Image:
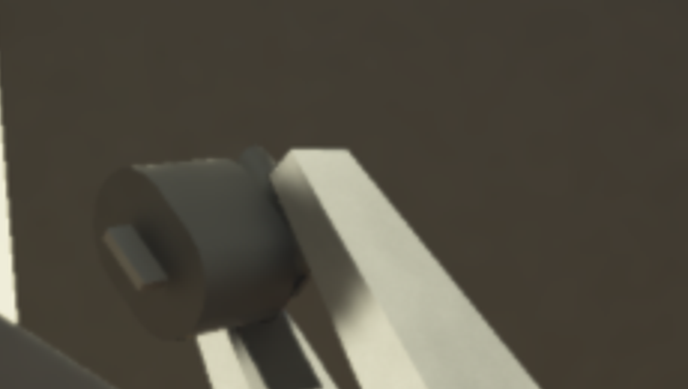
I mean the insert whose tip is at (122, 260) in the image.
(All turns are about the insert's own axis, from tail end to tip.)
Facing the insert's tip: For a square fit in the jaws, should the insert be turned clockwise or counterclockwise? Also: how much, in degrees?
Clockwise, 7 degrees
